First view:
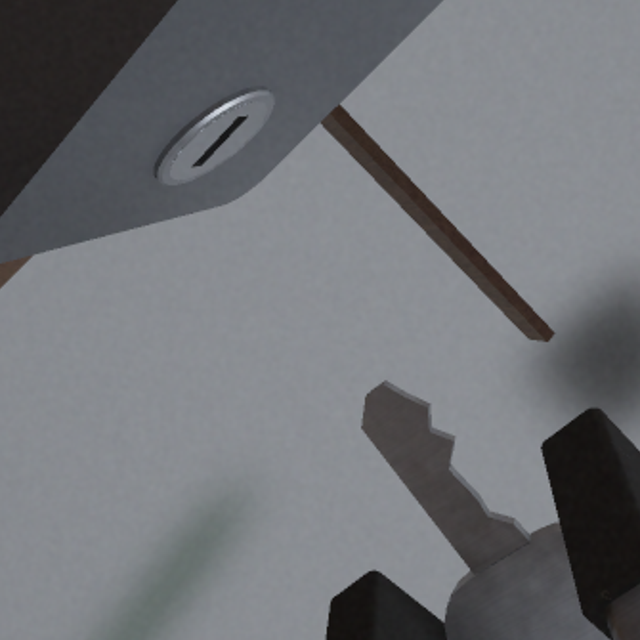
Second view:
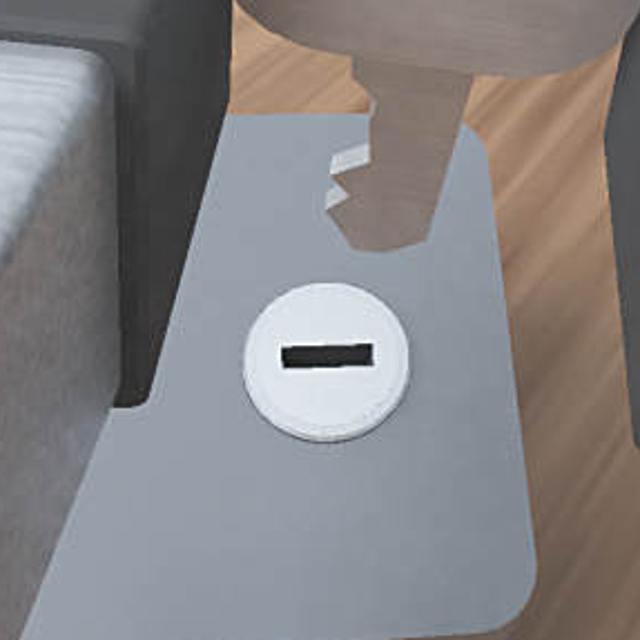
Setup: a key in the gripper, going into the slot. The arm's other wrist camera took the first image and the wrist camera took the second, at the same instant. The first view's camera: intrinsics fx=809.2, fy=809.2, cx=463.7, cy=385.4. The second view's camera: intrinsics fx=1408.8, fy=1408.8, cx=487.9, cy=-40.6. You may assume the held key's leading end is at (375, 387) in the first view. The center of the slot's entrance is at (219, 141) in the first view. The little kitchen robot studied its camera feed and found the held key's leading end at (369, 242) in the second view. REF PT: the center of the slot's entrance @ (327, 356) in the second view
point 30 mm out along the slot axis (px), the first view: (369, 329)
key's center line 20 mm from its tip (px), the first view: (470, 512)
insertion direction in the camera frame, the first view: [-0.62, -0.78, -0.11]
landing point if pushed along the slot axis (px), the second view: (340, 415)
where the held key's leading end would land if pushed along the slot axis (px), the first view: (184, 151)
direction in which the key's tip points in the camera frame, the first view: [-0.59, -0.80, -0.13]
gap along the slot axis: 36.2 mm
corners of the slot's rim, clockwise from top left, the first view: (238, 116), (248, 115), (201, 165), (190, 167)
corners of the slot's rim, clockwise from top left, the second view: (281, 346), (373, 343), (374, 366), (281, 369)
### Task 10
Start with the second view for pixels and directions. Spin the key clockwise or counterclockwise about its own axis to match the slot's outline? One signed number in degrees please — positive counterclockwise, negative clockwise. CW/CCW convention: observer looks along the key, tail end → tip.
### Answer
8.5
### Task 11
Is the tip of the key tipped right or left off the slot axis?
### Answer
left
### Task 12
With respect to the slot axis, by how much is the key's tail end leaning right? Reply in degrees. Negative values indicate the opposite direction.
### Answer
2.0
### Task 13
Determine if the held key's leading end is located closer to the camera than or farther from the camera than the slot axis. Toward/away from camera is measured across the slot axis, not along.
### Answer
closer
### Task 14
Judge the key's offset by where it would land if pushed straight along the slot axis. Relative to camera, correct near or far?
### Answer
Far
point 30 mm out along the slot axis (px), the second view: (347, 212)
